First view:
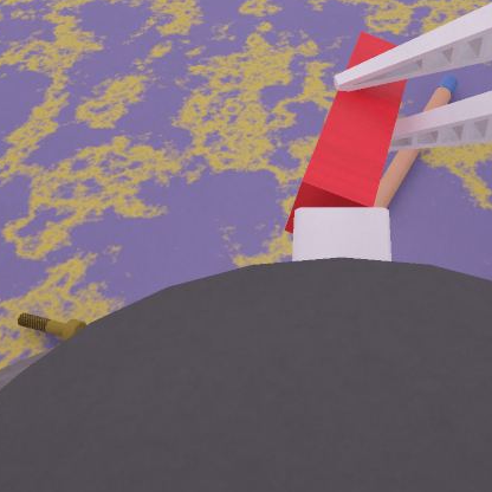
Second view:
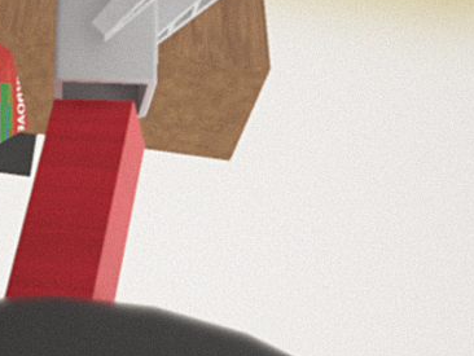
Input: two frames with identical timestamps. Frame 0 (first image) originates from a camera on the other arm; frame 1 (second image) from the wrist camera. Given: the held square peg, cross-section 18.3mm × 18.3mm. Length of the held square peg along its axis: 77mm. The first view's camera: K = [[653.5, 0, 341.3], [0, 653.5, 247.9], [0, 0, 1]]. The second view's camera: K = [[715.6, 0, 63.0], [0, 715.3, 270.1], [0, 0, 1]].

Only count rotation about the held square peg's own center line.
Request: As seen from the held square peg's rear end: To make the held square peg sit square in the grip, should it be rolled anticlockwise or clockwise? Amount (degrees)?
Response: 15° clockwise
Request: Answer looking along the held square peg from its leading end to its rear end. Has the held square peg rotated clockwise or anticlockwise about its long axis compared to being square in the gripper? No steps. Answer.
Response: clockwise
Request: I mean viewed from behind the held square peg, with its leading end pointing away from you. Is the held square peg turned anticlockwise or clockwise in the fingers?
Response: anticlockwise
